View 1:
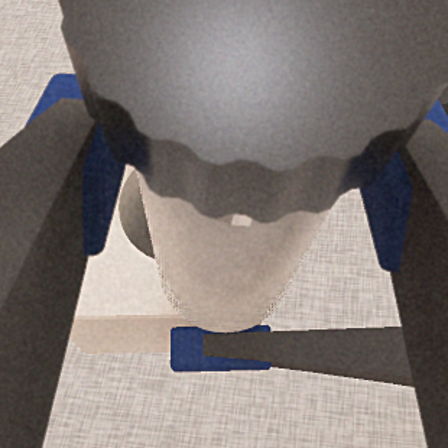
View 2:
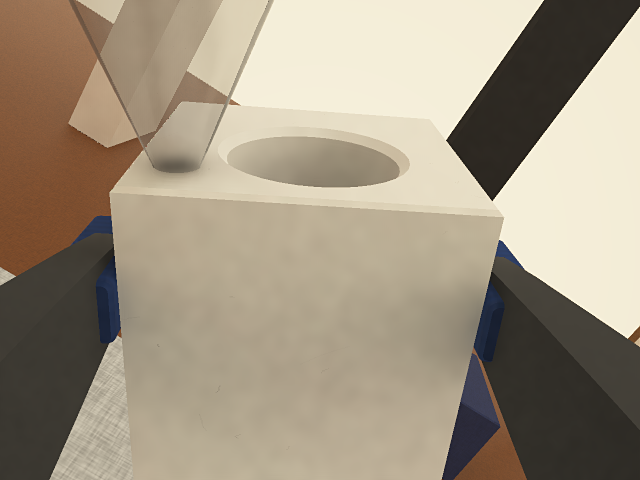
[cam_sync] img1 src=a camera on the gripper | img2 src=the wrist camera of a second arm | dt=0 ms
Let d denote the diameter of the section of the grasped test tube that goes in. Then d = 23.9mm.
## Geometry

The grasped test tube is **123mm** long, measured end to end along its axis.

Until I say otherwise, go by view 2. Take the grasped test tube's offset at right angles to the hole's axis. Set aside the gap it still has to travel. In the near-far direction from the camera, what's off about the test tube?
It's too near the camera.
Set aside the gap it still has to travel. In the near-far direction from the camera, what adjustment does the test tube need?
Move it farther from the camera.
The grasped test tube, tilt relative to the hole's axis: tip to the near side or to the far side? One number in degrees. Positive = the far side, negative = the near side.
0
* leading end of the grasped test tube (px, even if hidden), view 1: x=222, y=286
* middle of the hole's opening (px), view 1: x=176, y=204
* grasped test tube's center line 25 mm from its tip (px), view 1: x=225, y=261
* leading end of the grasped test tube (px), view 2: x=176, y=164
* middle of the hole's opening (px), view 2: x=314, y=152
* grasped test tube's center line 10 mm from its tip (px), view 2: x=174, y=84
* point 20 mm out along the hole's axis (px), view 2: x=326, y=0
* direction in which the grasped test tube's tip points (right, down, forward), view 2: [-0.08, 0.89, 0.45]
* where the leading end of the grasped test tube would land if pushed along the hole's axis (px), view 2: x=176, y=166
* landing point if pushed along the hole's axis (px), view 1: x=222, y=287
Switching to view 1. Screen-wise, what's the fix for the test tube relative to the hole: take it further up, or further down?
Take it further up on the screen.
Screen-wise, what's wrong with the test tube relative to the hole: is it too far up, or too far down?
It's too far down on the screen.
